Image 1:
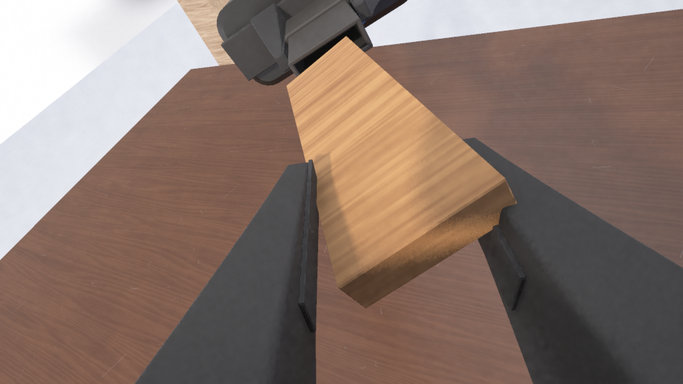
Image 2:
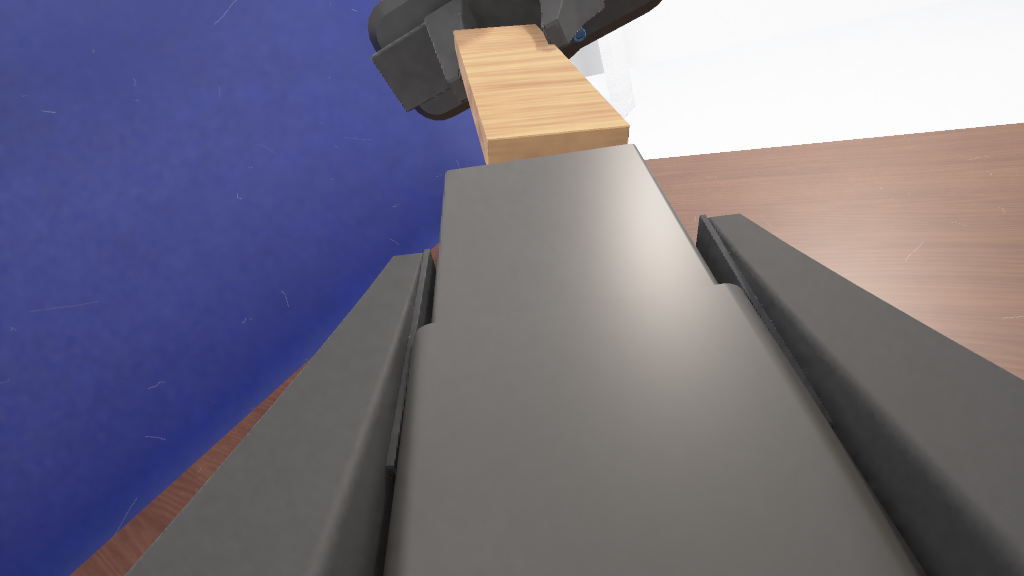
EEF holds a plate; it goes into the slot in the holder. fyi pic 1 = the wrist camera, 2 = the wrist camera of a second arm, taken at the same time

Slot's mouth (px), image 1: (330,55)
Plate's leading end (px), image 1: (322,69)
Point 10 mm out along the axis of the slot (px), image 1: (333,64)
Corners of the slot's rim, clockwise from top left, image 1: (294,65), (357,24), (367,45), (306,83)
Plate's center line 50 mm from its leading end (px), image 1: (362,139)
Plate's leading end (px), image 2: (559,151)
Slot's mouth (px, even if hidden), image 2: (542,189)
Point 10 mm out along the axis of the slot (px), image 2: (536,160)
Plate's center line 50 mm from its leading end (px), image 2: (512,69)
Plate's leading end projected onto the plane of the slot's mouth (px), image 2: (568,181)
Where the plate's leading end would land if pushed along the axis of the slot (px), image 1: (319,60)
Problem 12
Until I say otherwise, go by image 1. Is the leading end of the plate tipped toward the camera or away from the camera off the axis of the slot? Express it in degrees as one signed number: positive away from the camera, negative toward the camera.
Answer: 1.1
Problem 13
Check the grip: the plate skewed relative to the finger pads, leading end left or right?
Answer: Left
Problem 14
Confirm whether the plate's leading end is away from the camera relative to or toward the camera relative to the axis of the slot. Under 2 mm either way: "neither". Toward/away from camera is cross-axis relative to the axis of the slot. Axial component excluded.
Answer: neither
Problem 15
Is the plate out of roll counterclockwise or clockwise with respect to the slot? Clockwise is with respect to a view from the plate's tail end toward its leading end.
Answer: Counterclockwise
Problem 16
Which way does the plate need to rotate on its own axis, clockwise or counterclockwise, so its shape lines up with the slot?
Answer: Clockwise
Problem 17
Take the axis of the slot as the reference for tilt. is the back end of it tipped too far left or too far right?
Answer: right
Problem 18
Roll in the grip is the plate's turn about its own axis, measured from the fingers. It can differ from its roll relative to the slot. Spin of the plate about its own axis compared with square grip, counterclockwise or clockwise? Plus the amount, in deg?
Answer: Counterclockwise, 26.5°
